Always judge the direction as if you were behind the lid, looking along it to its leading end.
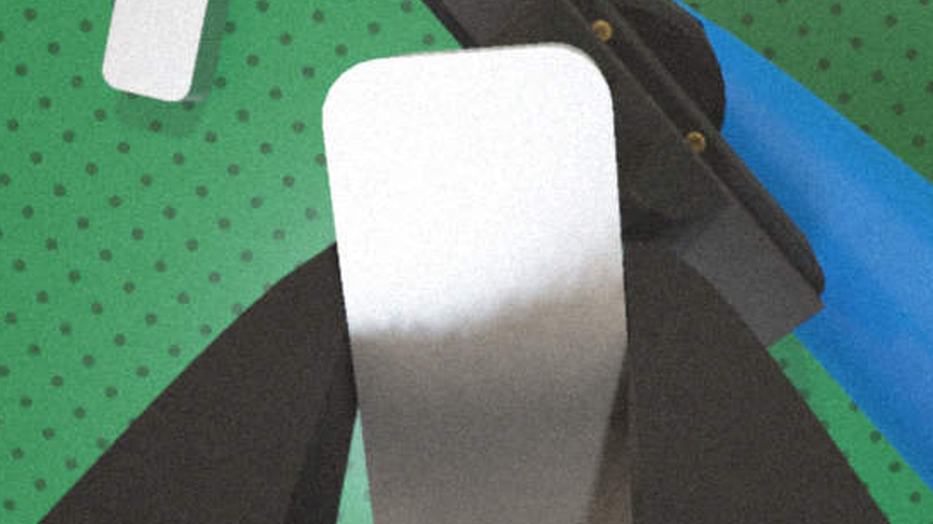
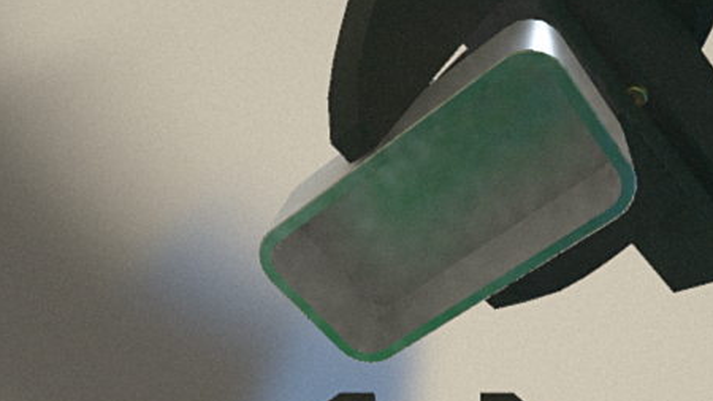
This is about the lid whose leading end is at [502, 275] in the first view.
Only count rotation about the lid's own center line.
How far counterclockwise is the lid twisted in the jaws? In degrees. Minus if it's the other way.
4
